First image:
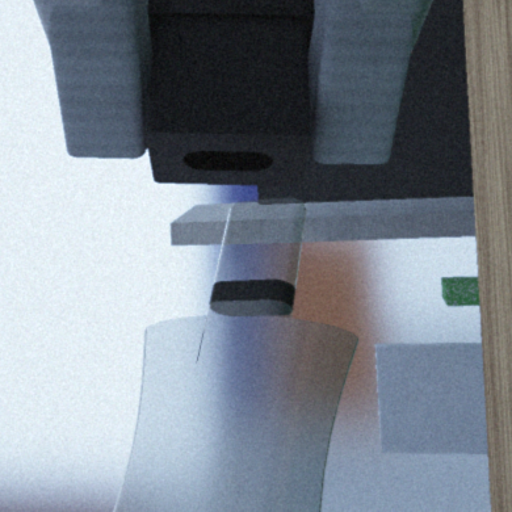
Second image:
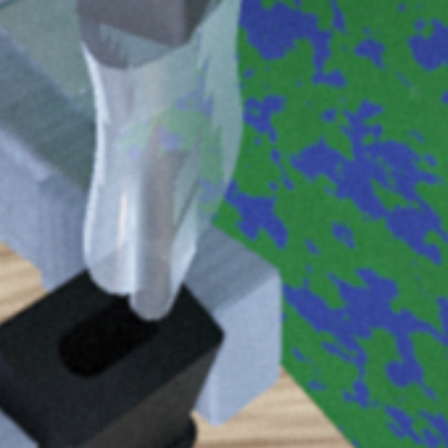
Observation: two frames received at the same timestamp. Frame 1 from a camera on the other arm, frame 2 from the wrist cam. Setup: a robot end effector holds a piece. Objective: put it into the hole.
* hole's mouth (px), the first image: x=228, y=161
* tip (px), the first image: x=268, y=207
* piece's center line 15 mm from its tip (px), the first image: x=245, y=335
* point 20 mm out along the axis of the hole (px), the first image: x=224, y=335
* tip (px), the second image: x=163, y=275
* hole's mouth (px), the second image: x=109, y=334
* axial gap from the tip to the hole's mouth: 5.7 mm
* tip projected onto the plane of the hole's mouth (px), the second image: x=149, y=310
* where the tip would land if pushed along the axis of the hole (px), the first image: x=267, y=163

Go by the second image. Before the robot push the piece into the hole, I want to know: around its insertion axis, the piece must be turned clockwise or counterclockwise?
Clockwise

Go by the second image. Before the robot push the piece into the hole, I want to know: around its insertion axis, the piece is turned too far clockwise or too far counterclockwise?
Too far counterclockwise

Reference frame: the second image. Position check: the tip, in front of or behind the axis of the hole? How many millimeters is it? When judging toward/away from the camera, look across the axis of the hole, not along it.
3.8 mm behind

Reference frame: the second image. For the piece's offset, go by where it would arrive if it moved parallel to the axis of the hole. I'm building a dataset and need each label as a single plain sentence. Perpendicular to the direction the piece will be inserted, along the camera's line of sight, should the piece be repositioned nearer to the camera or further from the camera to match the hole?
It should be repositioned nearer to the camera.

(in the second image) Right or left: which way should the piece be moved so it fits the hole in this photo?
left

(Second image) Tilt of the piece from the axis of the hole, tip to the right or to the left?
right

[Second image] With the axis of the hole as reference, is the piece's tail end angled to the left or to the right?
left

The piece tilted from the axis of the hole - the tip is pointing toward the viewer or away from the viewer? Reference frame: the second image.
away

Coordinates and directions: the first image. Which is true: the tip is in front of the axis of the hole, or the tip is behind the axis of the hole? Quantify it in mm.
0.4 mm behind

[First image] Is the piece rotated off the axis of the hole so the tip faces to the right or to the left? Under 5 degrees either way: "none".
right

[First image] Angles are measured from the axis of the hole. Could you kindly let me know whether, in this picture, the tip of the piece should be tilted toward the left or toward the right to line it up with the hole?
The tip should be tilted toward the left.
